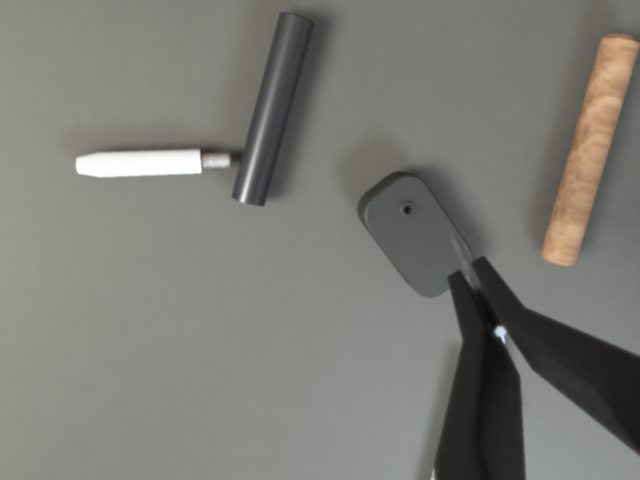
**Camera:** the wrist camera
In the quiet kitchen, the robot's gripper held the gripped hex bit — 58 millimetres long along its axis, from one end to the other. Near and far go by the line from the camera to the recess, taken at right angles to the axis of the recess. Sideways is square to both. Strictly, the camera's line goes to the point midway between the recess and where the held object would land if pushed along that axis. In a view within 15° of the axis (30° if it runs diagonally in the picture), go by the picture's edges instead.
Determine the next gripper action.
Tilt the gripped hex bit's back end 13° up in the image and 6° away from the camera, pivoting on its tip. Move the gripped hex bit 0.0036 m toward the camera. Then guide it straight in.
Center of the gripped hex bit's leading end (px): (454, 236)
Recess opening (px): (408, 209)
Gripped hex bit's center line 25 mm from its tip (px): (471, 269)
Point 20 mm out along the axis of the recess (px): (427, 220)
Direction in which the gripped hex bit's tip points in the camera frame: [0.02, -0.38, 0.92]
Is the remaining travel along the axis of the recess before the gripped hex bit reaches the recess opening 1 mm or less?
No
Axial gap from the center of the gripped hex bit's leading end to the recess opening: 0.0360 m
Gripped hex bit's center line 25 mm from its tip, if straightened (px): (490, 256)
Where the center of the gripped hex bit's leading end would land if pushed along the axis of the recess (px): (416, 214)
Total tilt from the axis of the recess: 15°
